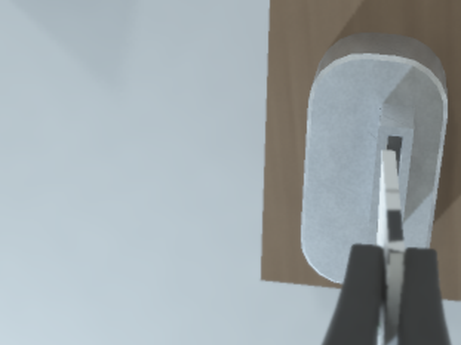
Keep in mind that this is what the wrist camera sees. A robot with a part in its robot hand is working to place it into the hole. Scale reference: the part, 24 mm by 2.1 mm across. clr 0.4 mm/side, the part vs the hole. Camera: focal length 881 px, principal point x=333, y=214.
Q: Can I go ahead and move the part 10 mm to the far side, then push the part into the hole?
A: Not yet. Tilt the part's back end 3.9° left, pivoting on its leading end. Roll it 2.5° clockwise, as seen from its back end. Then make that move, and push it straight in.
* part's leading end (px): x=384, y=215
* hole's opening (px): x=389, y=193
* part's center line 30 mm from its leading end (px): x=391, y=319
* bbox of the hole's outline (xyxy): [376, 136, 402, 246]
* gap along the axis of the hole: 29 mm
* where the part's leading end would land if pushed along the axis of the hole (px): x=390, y=145
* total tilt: 3.9°
